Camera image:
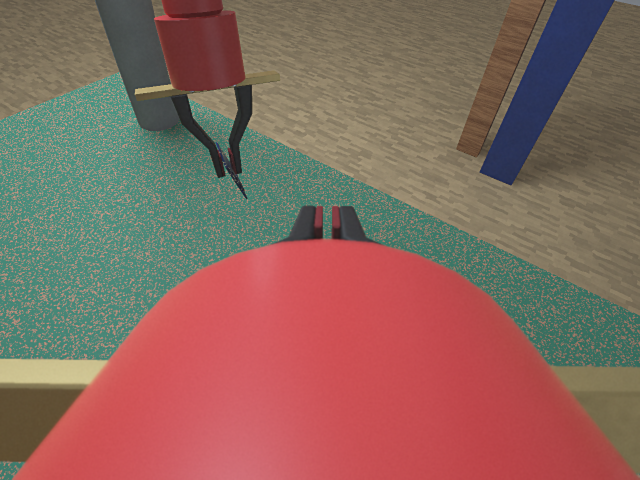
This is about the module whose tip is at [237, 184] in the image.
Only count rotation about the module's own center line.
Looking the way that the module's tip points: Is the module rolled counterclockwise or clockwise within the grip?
clockwise
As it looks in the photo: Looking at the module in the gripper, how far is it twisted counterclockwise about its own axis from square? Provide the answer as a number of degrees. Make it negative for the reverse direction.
+19.9
